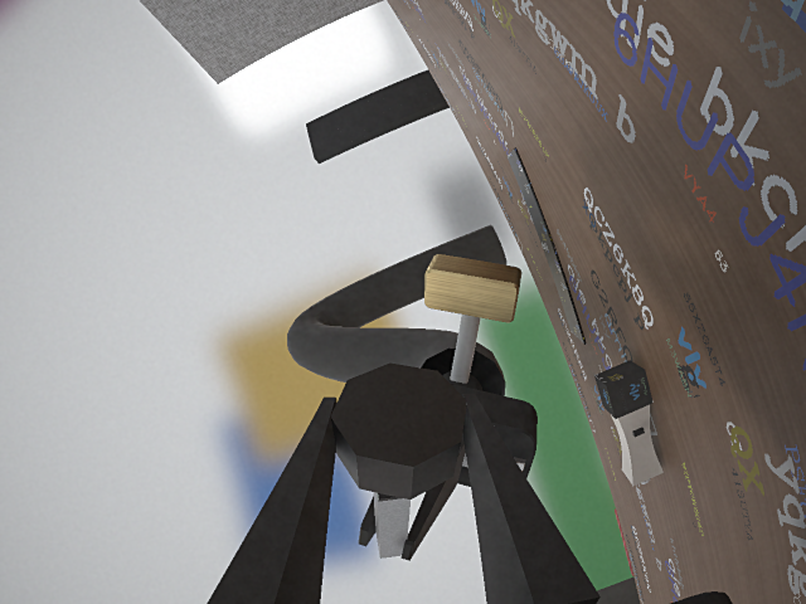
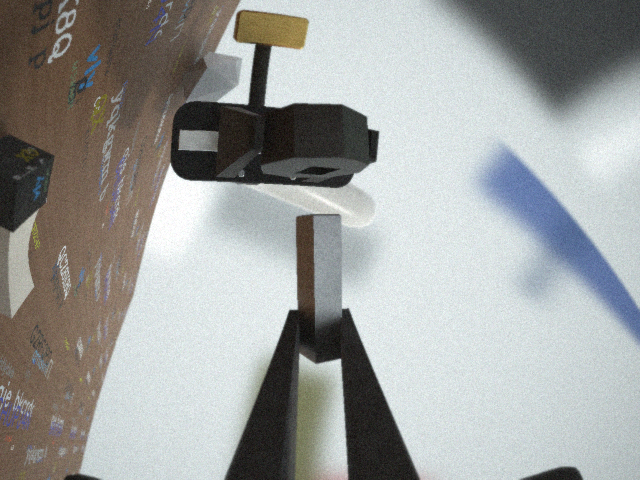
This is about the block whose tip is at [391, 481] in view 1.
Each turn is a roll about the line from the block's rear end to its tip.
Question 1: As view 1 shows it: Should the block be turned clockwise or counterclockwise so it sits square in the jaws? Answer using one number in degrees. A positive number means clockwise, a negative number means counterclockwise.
29

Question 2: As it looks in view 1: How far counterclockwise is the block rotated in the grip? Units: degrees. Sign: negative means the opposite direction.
29

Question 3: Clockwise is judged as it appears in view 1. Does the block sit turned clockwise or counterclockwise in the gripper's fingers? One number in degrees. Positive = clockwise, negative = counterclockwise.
-29
